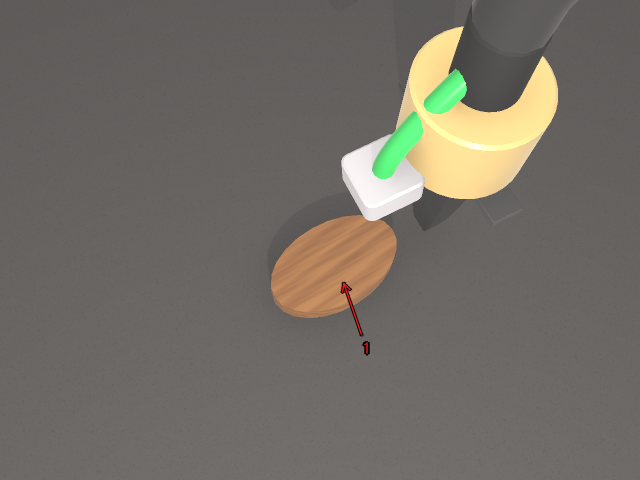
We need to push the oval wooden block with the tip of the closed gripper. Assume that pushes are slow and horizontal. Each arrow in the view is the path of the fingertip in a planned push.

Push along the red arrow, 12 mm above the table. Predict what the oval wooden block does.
It slides along with almost no turn.
